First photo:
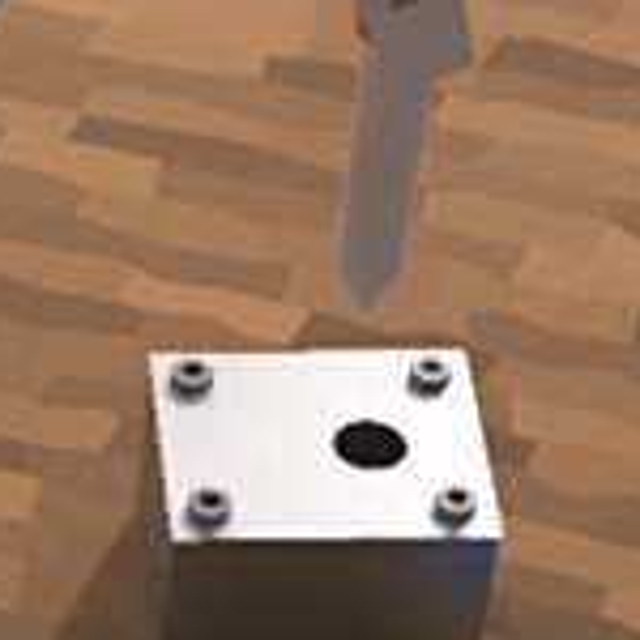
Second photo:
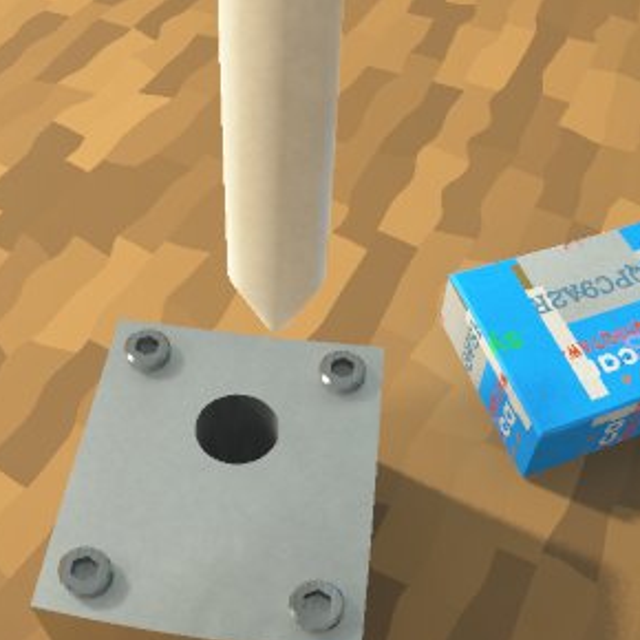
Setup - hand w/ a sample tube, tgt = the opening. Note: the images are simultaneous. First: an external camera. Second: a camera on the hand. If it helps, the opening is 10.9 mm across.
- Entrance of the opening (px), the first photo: [370, 445]
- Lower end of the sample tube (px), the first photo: [362, 308]
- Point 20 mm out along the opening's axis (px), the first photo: [386, 337]
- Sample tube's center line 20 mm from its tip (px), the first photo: [379, 190]
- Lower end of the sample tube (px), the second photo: [276, 322]
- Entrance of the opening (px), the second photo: [237, 428]
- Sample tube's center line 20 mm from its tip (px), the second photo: [278, 177]
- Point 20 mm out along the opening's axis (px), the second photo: [233, 336]
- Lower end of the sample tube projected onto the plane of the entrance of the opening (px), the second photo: [274, 466]
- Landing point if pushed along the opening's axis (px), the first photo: [338, 472]
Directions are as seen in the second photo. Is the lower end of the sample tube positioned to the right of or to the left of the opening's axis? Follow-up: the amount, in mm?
Right, 5 mm
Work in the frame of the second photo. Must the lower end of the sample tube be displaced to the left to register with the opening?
Yes
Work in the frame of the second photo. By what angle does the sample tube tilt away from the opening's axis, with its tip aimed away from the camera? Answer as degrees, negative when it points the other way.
0
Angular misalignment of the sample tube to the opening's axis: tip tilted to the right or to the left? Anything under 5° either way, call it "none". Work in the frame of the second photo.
none
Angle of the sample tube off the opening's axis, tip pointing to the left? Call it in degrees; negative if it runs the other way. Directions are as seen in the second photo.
0
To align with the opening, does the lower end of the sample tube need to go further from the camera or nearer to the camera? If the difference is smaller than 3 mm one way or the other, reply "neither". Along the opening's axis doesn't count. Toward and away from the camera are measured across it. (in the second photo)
Further
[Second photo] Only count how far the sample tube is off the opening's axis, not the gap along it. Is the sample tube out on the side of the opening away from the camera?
No
